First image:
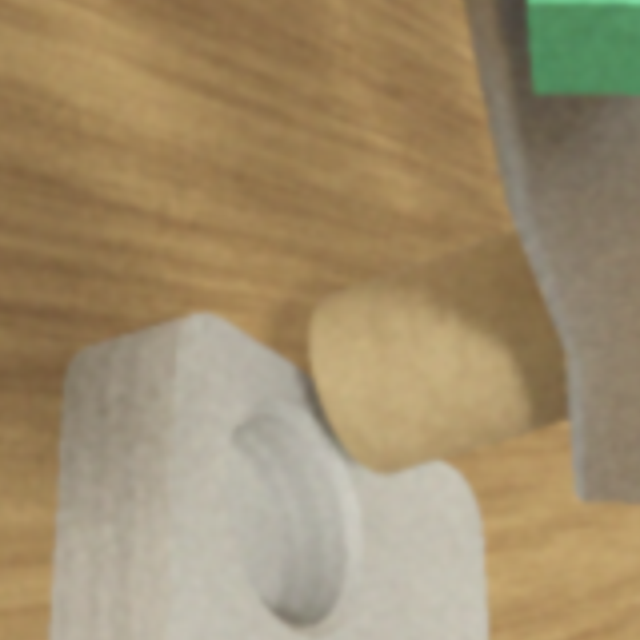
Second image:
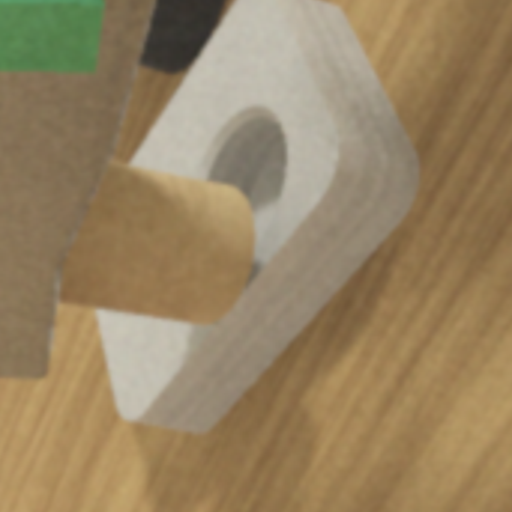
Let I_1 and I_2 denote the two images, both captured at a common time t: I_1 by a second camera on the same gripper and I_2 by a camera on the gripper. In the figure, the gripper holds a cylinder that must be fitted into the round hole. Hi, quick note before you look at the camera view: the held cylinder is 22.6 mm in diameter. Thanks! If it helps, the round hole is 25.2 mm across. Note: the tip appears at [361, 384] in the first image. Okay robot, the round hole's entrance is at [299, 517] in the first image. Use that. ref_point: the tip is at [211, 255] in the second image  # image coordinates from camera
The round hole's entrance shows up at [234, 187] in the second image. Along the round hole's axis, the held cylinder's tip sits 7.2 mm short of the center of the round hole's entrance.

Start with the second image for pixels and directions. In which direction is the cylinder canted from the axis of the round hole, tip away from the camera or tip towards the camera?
Away
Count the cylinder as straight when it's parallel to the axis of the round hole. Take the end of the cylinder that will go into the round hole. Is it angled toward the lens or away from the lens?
Away from the lens
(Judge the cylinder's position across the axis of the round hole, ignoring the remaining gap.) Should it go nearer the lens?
No
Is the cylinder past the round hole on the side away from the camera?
No
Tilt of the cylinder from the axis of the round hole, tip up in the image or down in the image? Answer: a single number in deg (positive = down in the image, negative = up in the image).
-3
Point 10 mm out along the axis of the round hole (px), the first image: [374, 499]
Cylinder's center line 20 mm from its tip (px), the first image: [513, 334]
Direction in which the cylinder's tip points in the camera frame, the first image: [-0.91, 0.27, 0.31]
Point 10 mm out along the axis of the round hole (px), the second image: [183, 173]
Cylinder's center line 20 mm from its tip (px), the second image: [100, 235]
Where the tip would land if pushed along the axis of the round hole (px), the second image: [250, 264]
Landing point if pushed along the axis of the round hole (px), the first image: [309, 398]
